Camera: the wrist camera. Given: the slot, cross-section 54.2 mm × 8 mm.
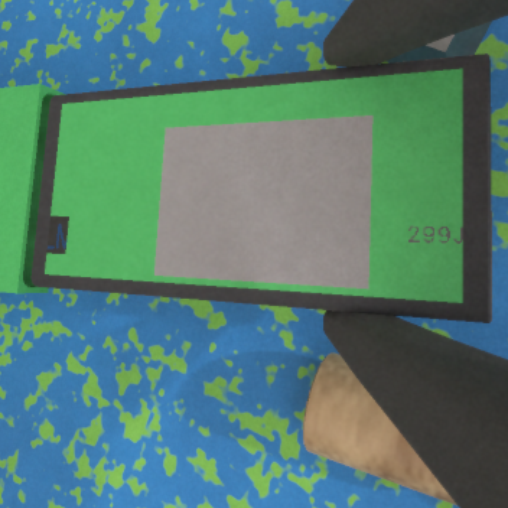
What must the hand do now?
It's lined up and straight, so slide it straight in.
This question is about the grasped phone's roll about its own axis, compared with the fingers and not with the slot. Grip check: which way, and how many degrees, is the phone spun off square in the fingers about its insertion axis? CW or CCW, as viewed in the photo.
CW 9°
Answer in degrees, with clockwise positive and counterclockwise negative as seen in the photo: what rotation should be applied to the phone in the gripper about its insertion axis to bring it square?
-9°
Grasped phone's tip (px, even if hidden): (49, 189)
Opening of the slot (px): (44, 188)
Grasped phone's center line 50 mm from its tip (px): (206, 187)
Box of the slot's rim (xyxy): [24, 95, 62, 286]
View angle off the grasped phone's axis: 46°
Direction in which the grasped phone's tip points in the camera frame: [-0.91, 0.01, 0.41]
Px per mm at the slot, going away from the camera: 2.7
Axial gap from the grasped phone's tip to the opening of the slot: 2.1 mm
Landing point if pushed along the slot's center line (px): (43, 189)
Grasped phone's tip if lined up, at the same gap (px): (50, 188)
